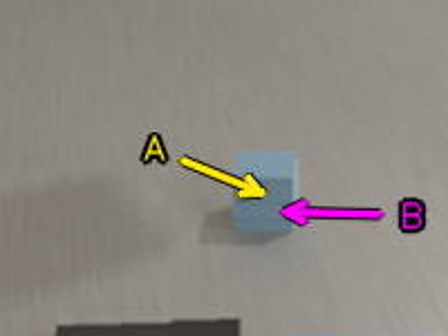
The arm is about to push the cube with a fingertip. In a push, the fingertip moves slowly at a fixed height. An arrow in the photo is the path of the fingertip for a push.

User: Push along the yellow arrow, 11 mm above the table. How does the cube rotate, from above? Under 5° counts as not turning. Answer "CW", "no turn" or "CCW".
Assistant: CW
